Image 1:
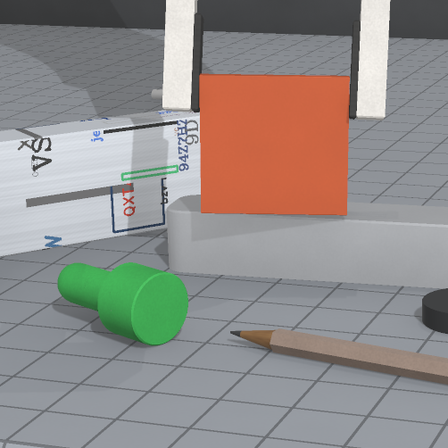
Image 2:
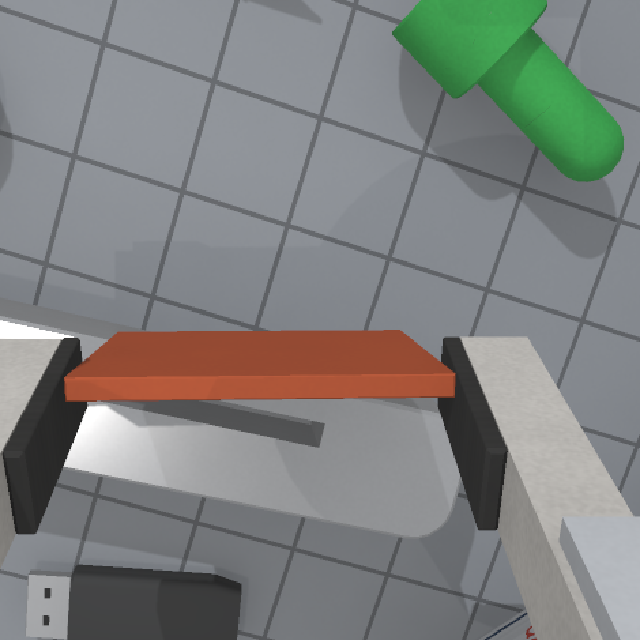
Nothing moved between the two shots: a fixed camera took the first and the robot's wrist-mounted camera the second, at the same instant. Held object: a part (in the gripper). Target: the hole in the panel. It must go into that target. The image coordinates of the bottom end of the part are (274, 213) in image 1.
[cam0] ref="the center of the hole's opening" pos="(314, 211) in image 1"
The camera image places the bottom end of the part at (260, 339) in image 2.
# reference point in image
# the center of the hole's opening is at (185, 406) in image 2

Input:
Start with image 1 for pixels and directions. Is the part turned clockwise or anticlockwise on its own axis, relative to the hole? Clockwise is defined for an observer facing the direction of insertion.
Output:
anticlockwise
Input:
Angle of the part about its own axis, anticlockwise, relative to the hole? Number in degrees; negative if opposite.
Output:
13
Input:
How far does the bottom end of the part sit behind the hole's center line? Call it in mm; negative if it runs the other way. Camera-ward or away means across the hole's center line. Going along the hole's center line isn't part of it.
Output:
-12
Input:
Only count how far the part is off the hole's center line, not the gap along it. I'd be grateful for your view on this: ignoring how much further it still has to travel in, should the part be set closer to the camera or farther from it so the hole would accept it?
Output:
farther
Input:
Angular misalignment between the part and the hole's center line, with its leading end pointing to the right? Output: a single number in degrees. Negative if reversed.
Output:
-1
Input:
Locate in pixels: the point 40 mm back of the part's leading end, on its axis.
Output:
(274, 99)
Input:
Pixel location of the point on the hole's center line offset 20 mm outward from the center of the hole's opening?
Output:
(314, 156)
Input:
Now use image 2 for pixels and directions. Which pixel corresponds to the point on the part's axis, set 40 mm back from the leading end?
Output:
(262, 377)
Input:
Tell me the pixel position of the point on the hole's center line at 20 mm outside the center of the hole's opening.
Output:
(179, 431)
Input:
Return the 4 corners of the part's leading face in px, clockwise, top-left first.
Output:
(118, 331), (400, 329), (399, 346), (119, 348)
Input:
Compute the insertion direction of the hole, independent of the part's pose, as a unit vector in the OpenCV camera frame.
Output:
[-0.08, -0.21, 0.97]
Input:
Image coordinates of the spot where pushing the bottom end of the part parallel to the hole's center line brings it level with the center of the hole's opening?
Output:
(260, 337)
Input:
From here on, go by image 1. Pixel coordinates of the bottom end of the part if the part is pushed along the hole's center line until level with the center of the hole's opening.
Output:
(274, 221)
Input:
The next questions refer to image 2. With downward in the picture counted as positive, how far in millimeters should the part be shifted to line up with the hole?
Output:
+13 mm
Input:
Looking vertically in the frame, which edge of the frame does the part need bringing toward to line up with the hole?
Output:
The bottom edge
